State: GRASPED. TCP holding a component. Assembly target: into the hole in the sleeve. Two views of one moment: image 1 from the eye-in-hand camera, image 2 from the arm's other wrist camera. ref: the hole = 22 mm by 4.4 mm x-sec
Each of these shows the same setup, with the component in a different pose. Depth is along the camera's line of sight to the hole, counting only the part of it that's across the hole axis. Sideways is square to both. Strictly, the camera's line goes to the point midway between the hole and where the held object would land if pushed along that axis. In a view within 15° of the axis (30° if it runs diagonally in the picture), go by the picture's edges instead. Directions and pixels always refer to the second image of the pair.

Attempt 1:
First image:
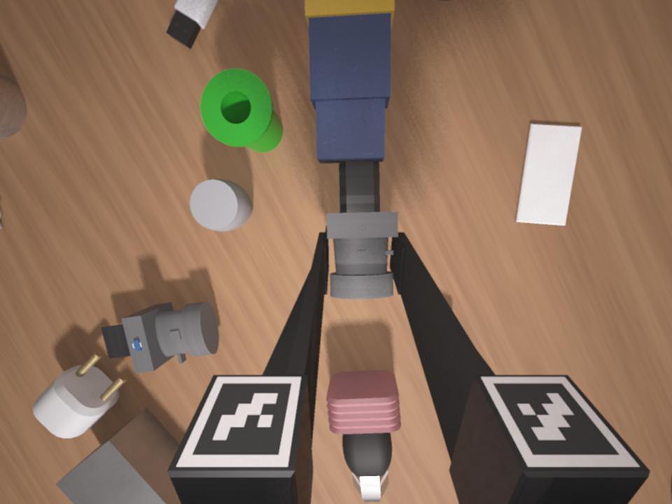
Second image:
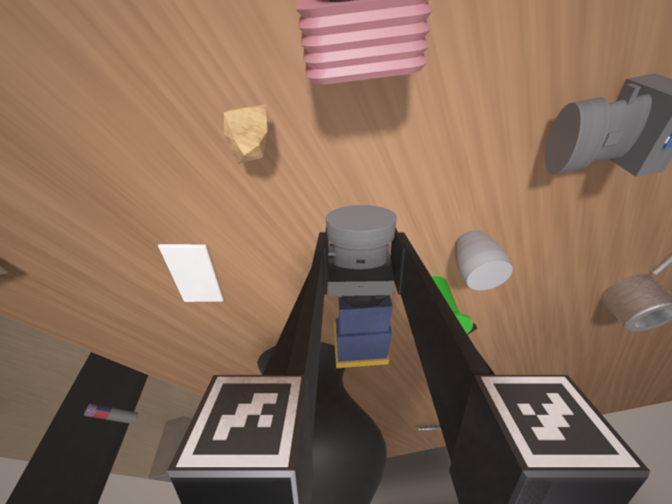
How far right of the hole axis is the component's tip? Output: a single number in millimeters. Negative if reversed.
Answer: -4
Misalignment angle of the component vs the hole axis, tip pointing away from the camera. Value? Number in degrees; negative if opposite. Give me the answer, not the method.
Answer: 2.1
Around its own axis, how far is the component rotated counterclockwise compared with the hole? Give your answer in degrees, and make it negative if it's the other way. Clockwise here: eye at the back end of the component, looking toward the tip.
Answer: -4.1
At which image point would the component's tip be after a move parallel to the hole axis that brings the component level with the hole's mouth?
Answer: (358, 302)

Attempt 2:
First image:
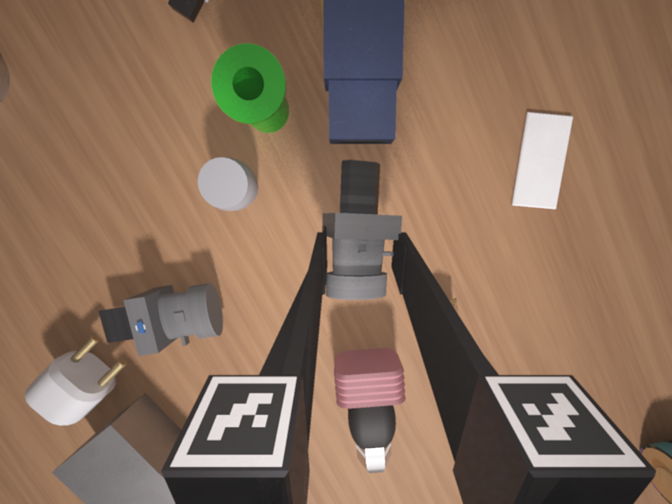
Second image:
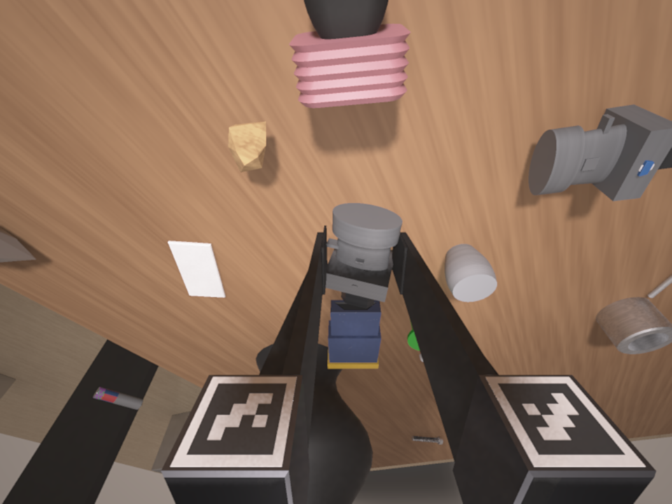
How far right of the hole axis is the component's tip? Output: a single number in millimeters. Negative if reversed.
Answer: 0
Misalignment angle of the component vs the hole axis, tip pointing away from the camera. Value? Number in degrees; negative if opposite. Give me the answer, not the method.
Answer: 1.1
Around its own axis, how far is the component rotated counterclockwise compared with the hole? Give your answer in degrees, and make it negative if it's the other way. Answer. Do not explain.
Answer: -15.6
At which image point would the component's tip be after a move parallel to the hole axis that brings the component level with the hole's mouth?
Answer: (355, 314)

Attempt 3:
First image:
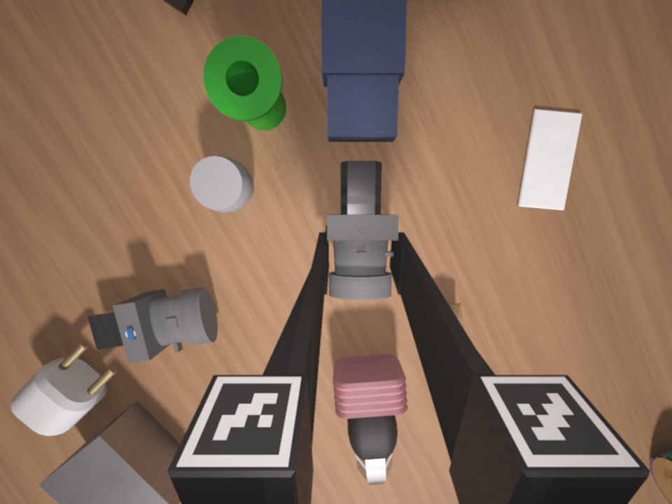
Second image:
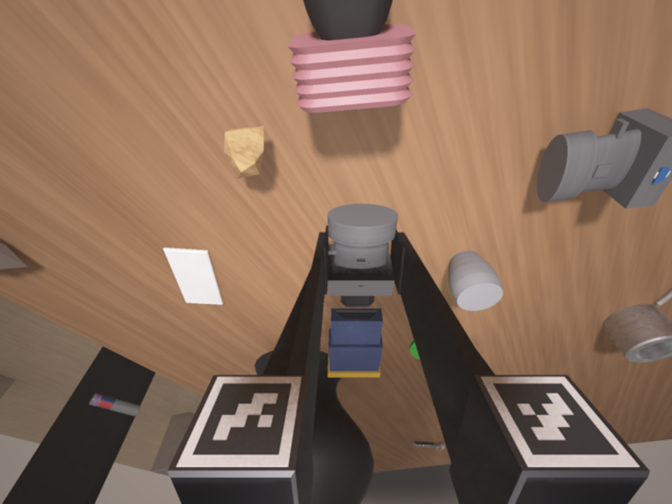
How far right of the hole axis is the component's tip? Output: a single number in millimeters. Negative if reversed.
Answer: 0
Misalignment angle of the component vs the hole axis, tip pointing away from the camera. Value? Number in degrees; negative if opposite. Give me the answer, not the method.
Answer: 0.0
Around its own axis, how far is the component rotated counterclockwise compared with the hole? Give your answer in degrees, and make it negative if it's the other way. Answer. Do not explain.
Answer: 0.0
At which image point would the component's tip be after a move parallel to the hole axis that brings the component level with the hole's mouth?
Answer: (356, 314)

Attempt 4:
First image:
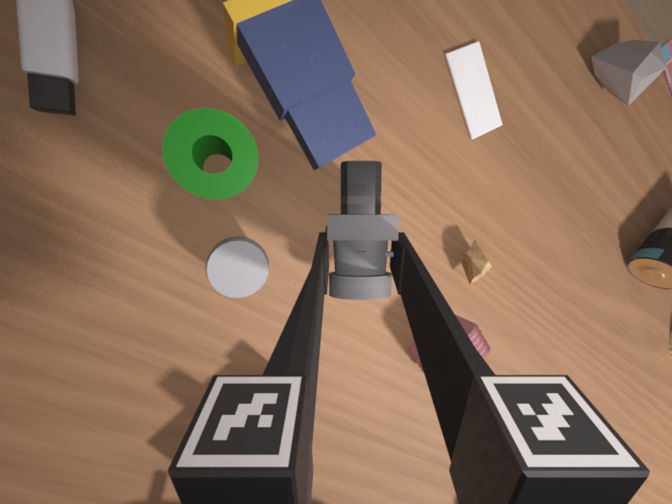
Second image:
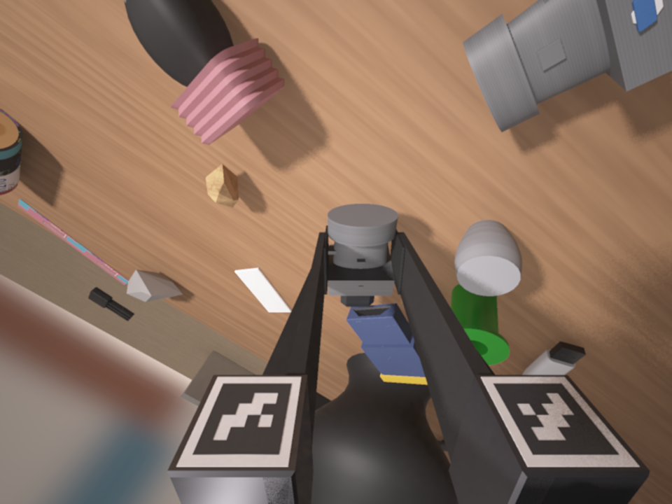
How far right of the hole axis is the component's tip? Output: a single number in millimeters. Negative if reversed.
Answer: -4
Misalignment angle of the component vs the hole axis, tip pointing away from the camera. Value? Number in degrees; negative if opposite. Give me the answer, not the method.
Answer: 19.8
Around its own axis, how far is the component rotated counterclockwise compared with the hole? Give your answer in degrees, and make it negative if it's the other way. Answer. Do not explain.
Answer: 18.7
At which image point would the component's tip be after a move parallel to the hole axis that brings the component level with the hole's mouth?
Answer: (362, 312)

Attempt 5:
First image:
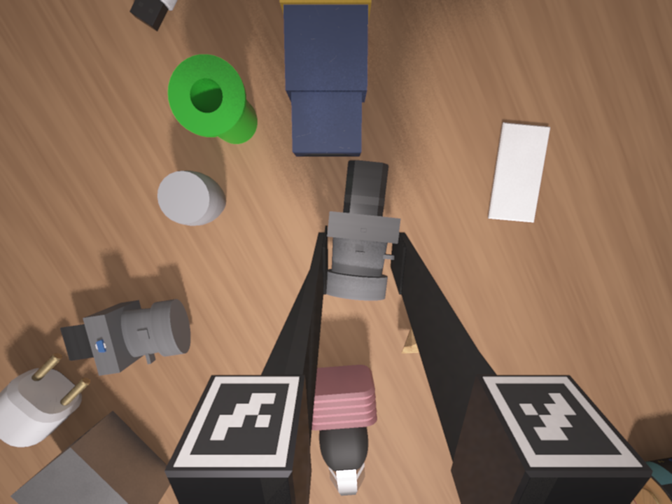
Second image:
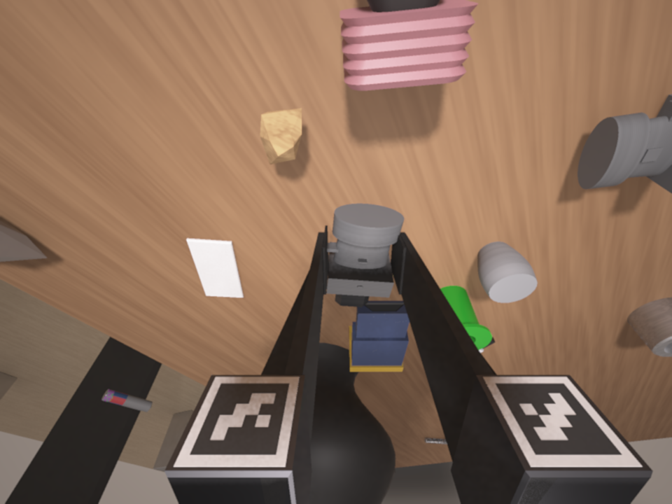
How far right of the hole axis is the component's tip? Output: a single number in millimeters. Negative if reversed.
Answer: -18
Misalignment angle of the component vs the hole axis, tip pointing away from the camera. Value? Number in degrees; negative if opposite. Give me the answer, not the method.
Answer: -0.9
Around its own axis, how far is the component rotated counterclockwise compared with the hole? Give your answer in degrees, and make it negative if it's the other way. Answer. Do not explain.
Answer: 0.0
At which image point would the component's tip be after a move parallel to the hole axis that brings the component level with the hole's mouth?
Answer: (351, 307)
